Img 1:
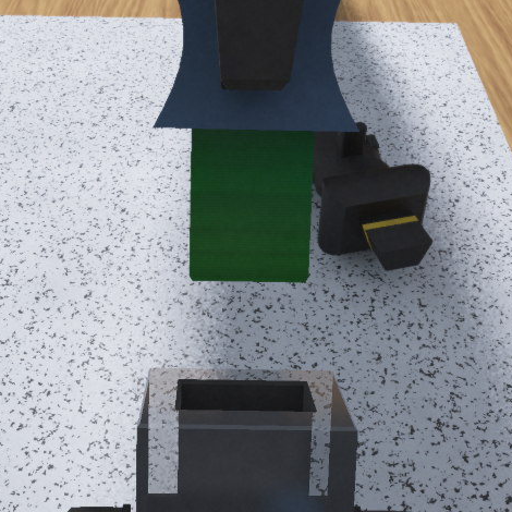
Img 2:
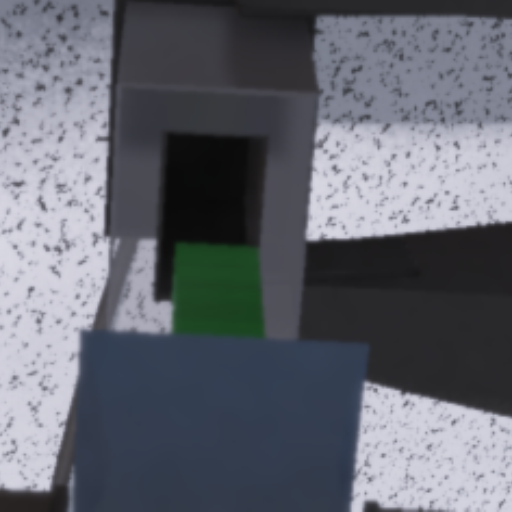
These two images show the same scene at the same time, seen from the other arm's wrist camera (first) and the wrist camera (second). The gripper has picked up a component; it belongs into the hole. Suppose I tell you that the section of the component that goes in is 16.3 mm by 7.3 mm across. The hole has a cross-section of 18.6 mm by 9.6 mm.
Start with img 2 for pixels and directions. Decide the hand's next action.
It's lined up and straight, so guide it straight in.
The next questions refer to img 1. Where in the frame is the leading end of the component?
(247, 275)
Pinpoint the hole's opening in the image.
(244, 394)
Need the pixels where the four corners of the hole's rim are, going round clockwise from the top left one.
(181, 380), (304, 382), (312, 410), (178, 408)
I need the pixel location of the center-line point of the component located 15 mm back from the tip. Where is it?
(250, 169)
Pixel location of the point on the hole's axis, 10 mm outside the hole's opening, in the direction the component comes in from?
(246, 328)
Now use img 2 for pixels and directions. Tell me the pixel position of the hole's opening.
(209, 219)
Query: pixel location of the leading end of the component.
(211, 320)
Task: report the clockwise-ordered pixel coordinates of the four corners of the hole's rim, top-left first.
(167, 134), (263, 140), (250, 301), (157, 296)
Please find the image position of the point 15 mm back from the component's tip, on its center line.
(213, 427)
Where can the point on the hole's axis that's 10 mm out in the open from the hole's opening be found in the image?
(210, 273)
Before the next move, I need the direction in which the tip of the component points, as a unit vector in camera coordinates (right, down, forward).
[0.00, -0.30, 0.96]
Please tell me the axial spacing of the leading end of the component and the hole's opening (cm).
1.78
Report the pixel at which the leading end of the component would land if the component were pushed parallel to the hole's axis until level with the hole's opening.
(210, 220)
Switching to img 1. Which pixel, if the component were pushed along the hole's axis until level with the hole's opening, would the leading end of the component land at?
(244, 394)
